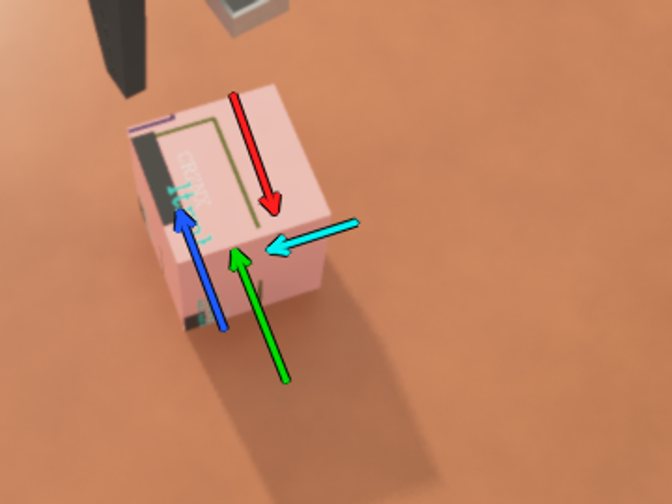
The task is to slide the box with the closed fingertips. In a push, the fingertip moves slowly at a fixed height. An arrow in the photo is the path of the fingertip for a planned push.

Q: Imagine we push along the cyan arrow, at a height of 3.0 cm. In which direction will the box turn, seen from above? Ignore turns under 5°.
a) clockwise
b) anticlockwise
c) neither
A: a
